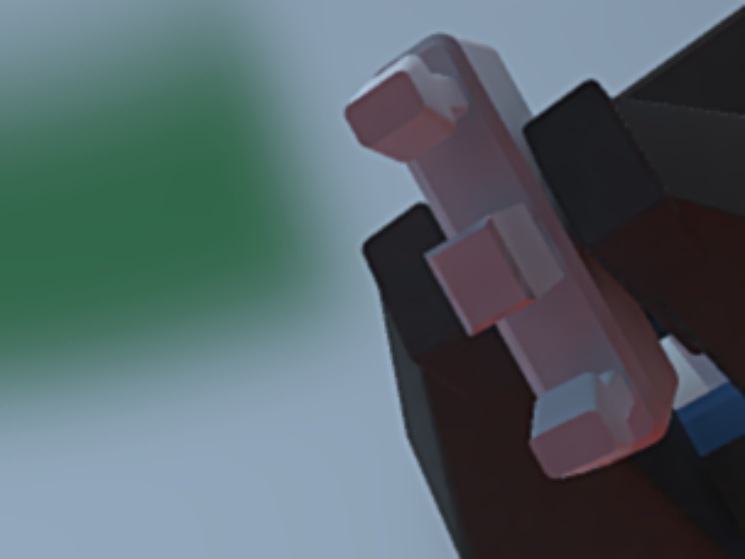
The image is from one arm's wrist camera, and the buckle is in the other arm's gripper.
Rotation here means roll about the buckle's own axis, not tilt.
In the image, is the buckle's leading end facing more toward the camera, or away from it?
toward

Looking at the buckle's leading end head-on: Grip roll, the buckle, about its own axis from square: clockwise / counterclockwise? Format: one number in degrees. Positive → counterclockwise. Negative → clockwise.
-4

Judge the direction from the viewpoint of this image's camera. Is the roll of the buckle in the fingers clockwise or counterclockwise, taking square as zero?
clockwise

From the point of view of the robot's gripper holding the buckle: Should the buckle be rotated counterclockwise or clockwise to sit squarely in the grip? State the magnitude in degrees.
clockwise, 4 degrees

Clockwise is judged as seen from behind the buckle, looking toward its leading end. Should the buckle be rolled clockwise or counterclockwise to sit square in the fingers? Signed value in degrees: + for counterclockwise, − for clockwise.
-4
